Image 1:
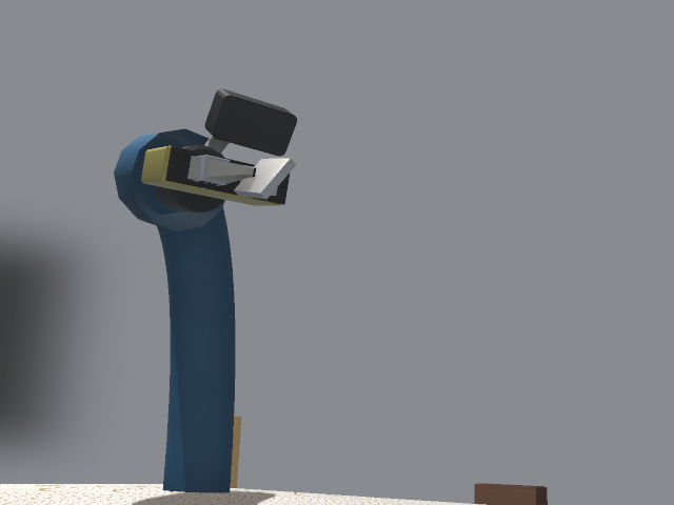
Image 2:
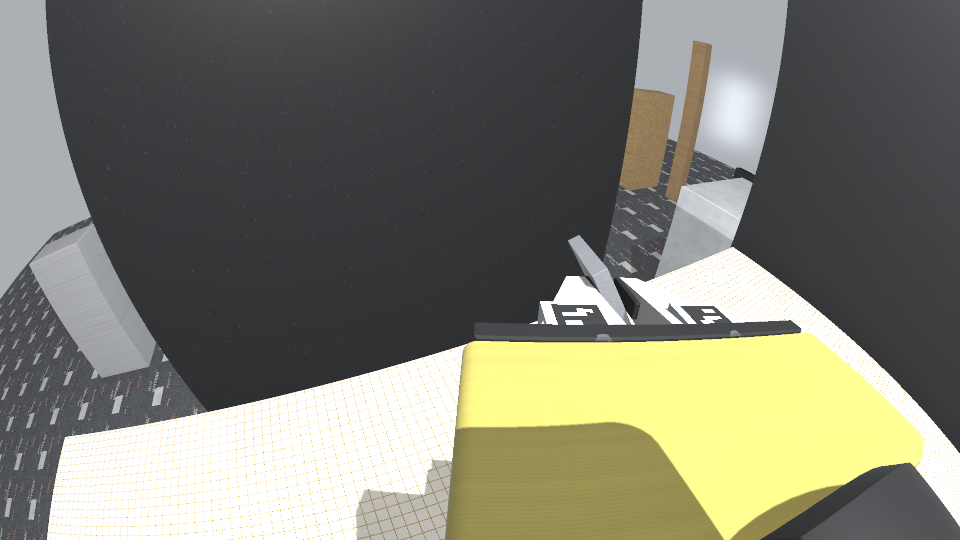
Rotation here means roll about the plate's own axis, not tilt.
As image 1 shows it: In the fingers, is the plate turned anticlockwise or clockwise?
clockwise

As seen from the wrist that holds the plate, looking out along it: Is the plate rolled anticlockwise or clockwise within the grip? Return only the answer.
anticlockwise

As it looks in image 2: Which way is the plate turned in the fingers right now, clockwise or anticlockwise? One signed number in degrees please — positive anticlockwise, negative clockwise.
31
